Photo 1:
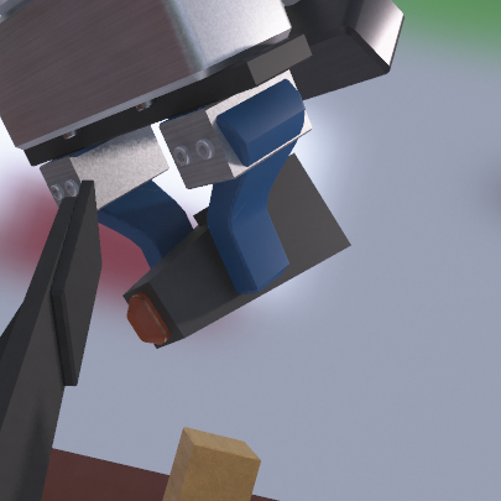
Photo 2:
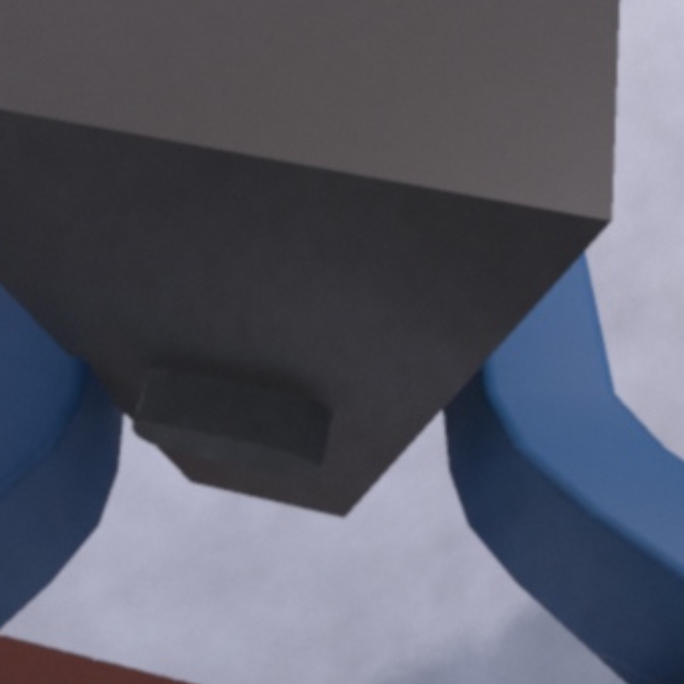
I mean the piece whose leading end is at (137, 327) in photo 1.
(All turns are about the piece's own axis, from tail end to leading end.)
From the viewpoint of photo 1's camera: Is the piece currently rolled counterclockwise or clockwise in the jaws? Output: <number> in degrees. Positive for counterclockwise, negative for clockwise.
+13
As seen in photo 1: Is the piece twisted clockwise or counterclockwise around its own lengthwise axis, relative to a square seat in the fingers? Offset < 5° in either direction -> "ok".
counterclockwise
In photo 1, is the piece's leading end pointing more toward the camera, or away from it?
toward
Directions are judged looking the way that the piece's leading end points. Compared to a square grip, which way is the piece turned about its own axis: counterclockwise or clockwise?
clockwise
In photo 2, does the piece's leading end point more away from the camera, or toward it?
away
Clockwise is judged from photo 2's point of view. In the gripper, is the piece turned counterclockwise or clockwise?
clockwise
